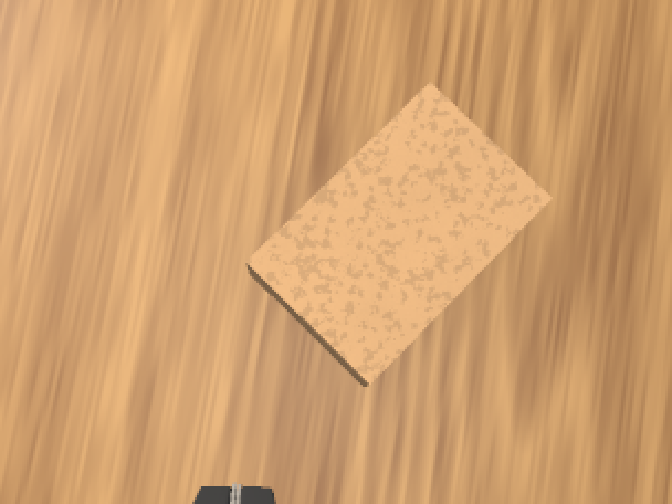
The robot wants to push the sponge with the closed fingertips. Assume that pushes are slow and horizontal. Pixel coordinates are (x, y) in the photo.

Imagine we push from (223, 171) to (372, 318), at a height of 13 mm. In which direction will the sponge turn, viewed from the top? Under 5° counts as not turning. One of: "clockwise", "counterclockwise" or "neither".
counterclockwise
